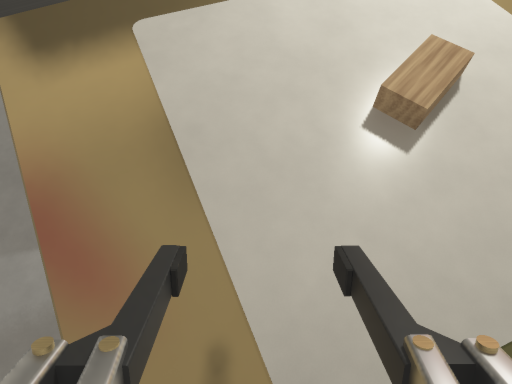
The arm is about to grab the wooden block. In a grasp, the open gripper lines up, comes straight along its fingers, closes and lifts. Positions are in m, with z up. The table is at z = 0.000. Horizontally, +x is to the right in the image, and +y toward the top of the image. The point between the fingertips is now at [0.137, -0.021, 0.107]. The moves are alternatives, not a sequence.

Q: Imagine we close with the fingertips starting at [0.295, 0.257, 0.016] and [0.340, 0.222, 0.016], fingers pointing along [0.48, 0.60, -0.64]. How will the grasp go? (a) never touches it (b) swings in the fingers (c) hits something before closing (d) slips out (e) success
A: c

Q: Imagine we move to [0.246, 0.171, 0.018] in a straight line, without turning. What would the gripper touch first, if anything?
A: The wooden block

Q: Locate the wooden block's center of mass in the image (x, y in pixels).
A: [424, 79]
